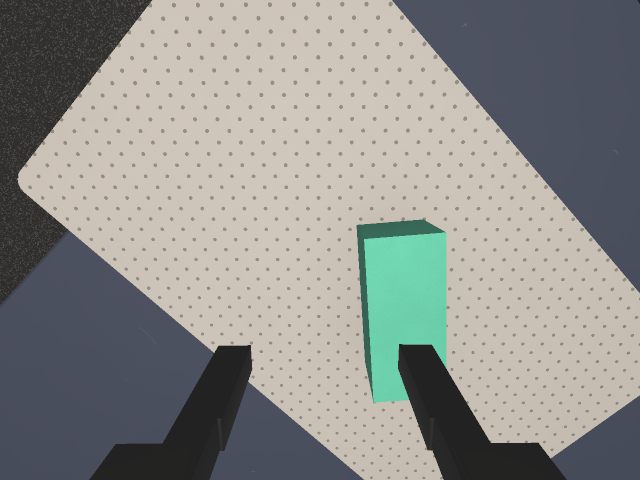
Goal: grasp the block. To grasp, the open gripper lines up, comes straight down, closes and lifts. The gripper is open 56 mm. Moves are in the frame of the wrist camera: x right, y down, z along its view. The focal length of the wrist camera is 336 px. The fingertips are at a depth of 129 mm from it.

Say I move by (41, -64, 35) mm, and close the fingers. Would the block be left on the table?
Yes
